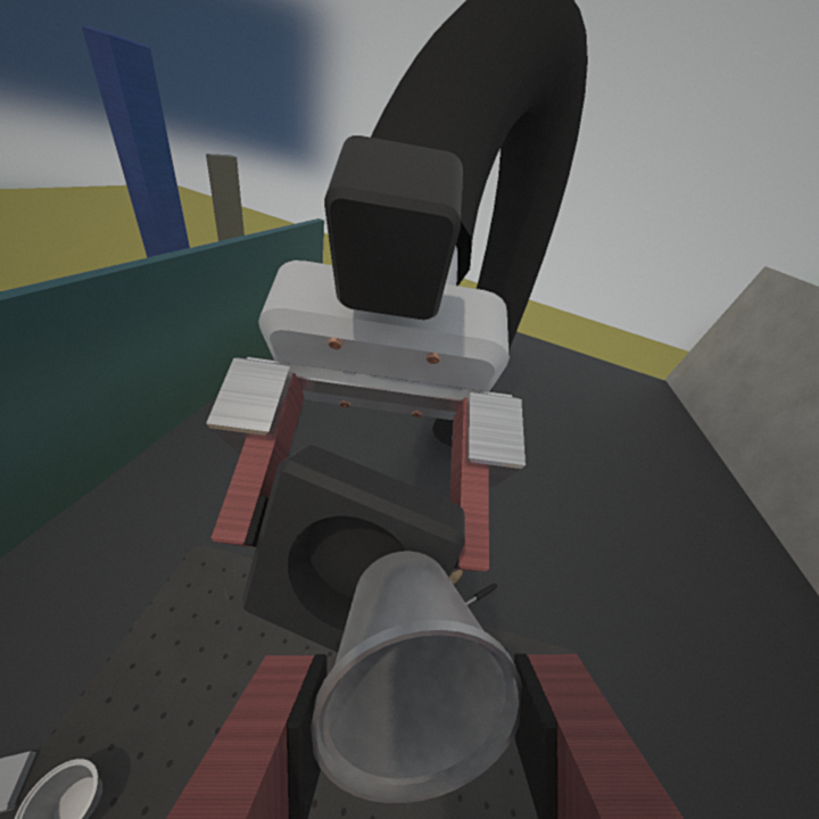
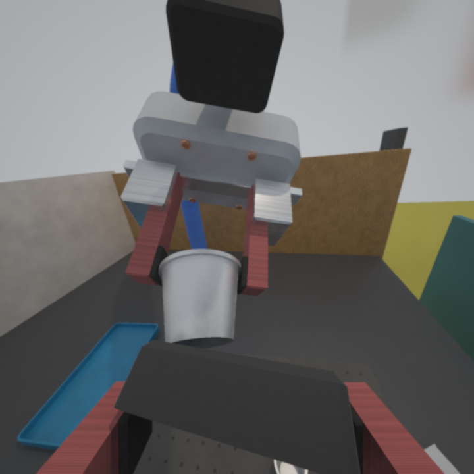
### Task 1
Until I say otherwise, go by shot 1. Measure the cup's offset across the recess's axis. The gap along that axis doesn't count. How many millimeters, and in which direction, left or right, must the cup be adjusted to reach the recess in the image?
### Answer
14.7 mm, left
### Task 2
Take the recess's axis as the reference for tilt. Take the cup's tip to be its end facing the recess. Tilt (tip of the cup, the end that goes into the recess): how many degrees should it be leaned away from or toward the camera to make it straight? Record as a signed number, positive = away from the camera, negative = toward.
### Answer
-7°
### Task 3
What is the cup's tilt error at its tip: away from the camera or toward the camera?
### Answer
The tip is off by 7° away from the camera.
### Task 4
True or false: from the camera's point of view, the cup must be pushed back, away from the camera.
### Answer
True
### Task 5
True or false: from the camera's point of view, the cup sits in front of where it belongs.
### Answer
True
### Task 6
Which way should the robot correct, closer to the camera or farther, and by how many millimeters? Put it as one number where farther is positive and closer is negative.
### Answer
+5.3 mm
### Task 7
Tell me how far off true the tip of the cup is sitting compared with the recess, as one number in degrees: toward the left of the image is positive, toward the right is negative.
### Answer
15°
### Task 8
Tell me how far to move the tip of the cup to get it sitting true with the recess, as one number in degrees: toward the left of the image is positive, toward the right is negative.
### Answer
-15°
